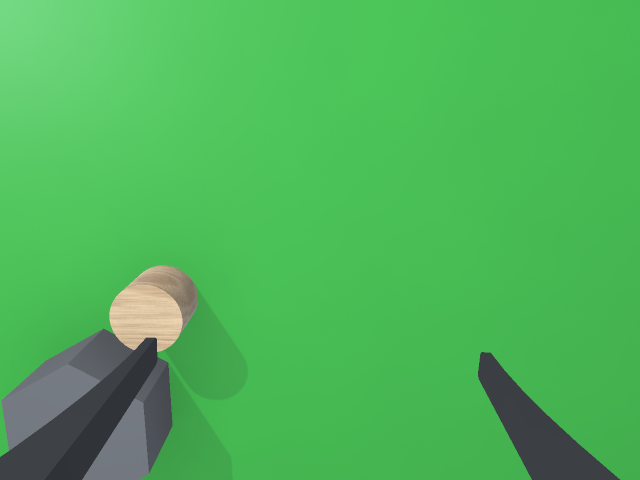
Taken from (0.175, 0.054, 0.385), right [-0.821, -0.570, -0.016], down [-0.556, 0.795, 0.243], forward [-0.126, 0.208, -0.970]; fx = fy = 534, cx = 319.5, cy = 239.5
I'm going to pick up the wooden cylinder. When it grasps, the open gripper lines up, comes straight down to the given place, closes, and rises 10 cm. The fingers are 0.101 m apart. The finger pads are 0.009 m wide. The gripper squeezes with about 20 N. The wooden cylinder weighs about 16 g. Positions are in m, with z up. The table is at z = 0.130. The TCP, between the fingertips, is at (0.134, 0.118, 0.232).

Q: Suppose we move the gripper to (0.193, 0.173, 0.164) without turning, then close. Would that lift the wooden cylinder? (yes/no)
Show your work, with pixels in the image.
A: Open fingertips: (26, 303) and (253, 313)
Their height above the table: 0.034 m
Way in: clear.
Between the pads: nothing. They close 0.004 m short of it.
Answer: no
